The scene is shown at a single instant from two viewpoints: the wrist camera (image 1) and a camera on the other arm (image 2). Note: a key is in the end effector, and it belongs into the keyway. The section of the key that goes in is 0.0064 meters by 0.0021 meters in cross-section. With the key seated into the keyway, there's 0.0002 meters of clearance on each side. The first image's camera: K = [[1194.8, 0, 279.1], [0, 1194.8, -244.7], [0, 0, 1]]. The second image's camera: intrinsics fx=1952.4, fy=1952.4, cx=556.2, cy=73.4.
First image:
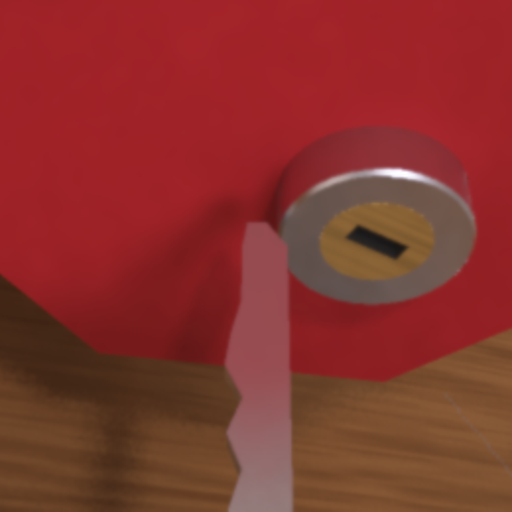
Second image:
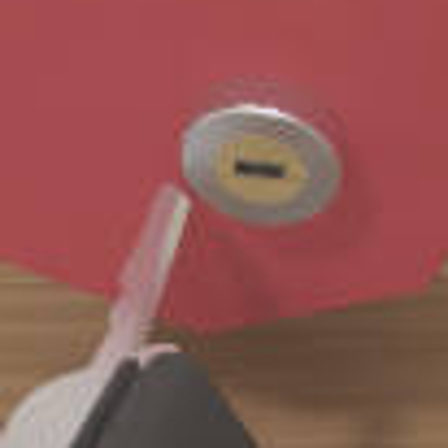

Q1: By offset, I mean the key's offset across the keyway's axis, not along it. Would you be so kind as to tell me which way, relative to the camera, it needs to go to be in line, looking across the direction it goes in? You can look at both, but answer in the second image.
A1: Toward the camera
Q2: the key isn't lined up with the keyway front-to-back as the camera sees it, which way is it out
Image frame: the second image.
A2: back, away from the camera
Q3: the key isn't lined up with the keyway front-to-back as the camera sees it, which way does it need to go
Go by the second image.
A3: forward, toward the camera
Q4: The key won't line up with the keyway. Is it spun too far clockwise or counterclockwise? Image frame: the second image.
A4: It's spun 32.1° too far counterclockwise.
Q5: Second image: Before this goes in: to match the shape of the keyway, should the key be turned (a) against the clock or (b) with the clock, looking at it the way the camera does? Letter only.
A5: b
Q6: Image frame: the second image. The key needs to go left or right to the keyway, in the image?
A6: Right
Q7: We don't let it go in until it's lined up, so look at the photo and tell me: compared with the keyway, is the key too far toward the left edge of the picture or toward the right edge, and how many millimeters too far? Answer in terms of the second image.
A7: Toward the left edge, 10 mm
